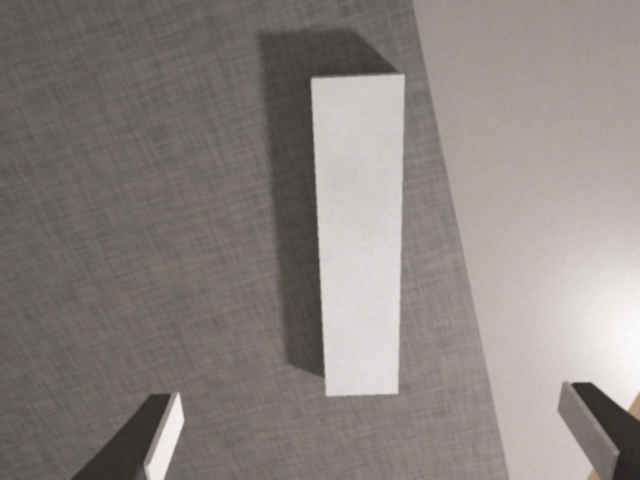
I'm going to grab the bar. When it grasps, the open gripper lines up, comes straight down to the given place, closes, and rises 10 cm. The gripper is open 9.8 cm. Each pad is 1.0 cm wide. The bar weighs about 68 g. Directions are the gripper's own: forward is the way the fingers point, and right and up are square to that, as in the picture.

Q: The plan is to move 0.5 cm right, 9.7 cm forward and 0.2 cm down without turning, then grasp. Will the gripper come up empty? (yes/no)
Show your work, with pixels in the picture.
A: Open fingertips: (249, 258) and (470, 251)
Their height above the table: 1.6 cm
Way in: clear.
Between the pads: nothing. They close 0.3 cm short of it.
Answer: yes

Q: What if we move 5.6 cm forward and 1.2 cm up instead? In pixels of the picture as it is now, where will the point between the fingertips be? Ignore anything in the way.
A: (354, 265)

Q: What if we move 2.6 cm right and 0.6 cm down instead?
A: (468, 414)

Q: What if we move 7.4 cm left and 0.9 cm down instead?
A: (91, 433)
